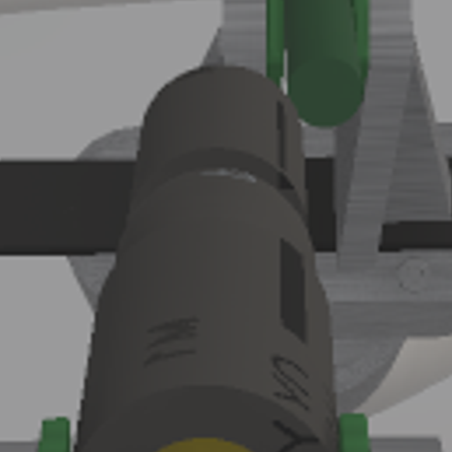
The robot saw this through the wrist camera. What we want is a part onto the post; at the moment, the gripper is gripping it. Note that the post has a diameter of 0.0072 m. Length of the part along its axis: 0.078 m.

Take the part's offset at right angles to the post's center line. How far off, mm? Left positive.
9.7 mm
